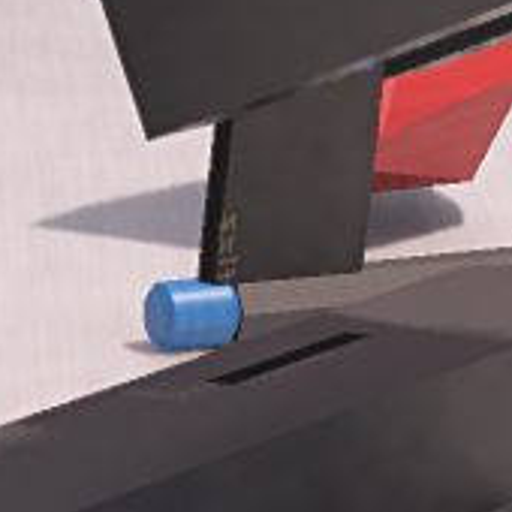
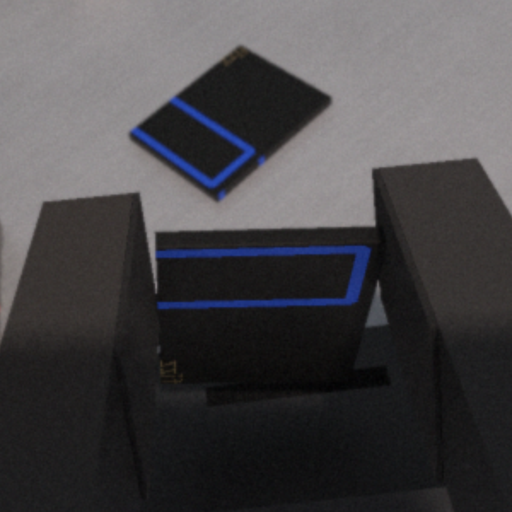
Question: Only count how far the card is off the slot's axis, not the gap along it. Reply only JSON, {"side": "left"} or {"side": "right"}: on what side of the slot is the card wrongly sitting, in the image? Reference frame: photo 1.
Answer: {"side": "left"}
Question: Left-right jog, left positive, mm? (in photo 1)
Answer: -1 mm
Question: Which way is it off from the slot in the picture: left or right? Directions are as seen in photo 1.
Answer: Left
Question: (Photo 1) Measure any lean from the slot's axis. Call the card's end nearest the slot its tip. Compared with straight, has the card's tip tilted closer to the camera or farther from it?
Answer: Closer to the camera.
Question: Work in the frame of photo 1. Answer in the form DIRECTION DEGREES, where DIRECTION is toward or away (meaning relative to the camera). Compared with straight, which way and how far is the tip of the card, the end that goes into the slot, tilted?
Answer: toward 4
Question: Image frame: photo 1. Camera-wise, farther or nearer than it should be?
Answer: Nearer
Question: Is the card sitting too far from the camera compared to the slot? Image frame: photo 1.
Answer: No
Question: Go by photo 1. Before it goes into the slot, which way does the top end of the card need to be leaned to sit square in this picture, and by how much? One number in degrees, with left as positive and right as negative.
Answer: 6°
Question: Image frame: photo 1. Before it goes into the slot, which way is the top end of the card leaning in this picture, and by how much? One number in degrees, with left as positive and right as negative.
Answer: -6°
